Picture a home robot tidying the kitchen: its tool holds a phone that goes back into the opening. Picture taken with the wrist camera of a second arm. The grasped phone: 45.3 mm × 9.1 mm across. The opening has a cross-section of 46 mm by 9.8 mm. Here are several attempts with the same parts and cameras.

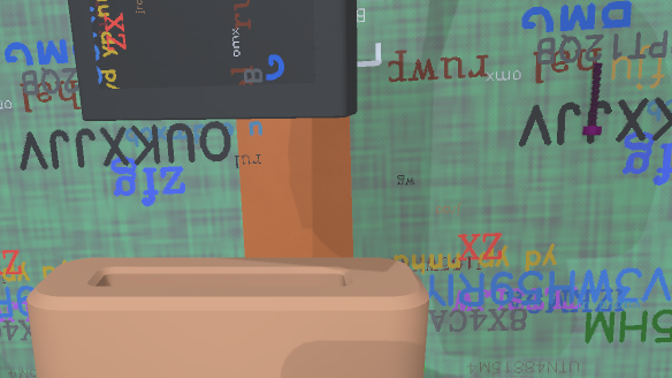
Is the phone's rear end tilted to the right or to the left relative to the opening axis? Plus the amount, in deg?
2° left

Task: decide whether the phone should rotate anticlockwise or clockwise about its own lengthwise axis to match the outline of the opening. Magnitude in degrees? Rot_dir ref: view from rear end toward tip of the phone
18° anticlockwise
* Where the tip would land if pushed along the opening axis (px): (221, 289)
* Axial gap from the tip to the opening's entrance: 29 mm

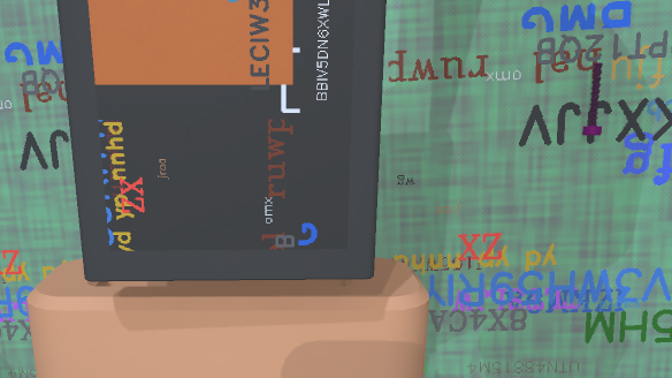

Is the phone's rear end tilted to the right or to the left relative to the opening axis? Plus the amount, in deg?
0°

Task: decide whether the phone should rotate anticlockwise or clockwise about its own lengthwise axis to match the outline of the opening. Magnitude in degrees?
2° clockwise
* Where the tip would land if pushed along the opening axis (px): (232, 306)
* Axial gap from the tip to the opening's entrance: 6 mm

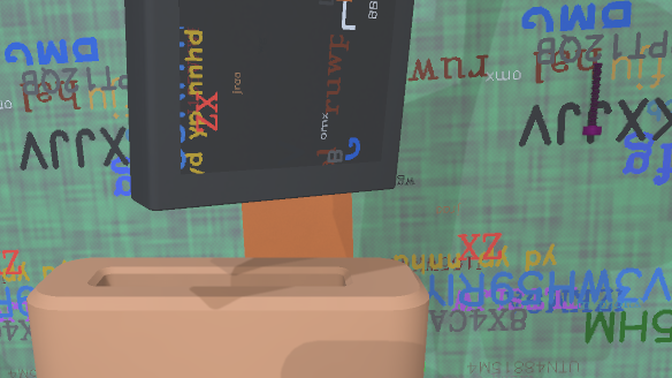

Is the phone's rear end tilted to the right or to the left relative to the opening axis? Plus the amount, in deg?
2° right

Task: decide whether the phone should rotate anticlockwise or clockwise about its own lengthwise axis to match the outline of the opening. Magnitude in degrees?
32° clockwise
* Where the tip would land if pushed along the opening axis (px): (273, 297)
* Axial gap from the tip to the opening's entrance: 18 mm

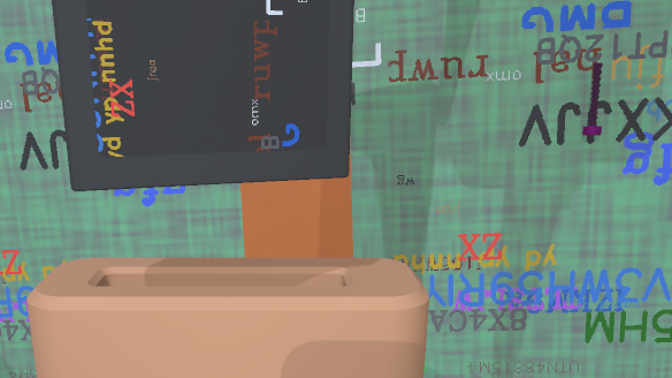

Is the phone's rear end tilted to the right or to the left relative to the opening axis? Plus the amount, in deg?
0°

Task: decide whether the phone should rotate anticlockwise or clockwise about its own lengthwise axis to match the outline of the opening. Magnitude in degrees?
16° clockwise
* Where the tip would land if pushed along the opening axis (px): (217, 290)
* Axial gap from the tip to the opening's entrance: 19 mm

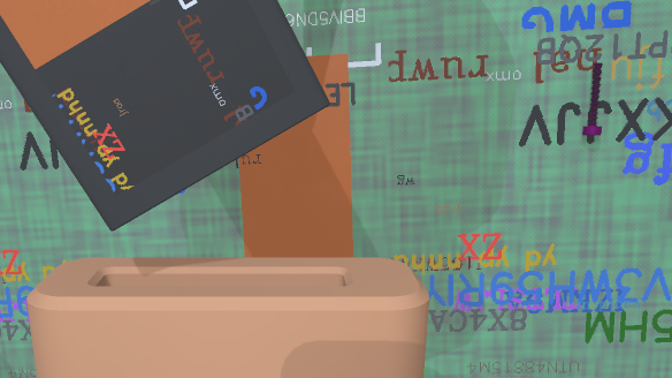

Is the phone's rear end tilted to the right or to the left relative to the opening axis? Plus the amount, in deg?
29° left

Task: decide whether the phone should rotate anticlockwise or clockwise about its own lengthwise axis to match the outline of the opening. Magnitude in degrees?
7° clockwise
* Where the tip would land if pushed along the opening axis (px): (223, 269)
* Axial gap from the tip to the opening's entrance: 20 mm
